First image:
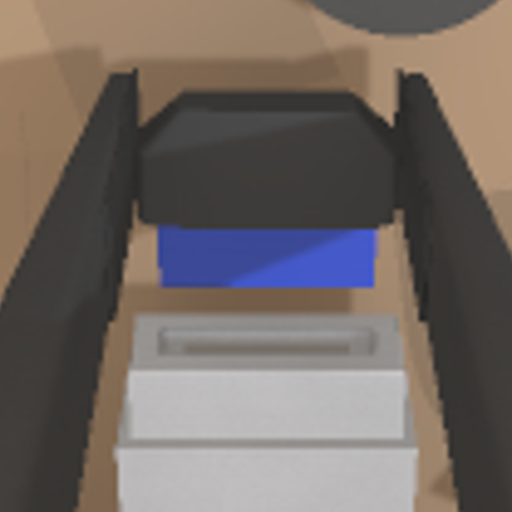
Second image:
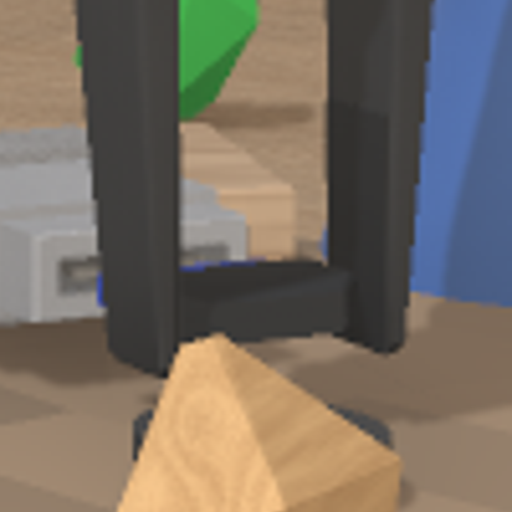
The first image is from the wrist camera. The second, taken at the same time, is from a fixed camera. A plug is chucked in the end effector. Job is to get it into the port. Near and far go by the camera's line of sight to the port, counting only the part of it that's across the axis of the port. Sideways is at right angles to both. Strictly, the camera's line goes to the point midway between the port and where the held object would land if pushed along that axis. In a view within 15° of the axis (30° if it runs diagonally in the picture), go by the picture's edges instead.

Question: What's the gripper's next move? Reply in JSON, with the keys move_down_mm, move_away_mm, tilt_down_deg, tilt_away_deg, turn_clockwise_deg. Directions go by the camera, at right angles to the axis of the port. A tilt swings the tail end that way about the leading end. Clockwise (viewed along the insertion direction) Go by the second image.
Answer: {"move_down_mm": 0.2, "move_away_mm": 0.1, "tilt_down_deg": 0, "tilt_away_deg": 0, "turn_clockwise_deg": 0}
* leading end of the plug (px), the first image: [266, 278]
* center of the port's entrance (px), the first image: [266, 341]
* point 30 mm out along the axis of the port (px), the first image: [266, 164]
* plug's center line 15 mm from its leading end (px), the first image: [267, 188]
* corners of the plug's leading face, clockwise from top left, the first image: [161, 268], [371, 269], [374, 288], [159, 287]
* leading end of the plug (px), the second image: [180, 281]
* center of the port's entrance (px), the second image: [143, 268]
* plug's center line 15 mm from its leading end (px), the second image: [231, 300]
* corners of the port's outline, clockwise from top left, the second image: [58, 259], [225, 243], [226, 277], [59, 294]
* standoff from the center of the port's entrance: 11.4 mm
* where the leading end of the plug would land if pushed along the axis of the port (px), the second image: [143, 267]
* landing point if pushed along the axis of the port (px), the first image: [266, 342]
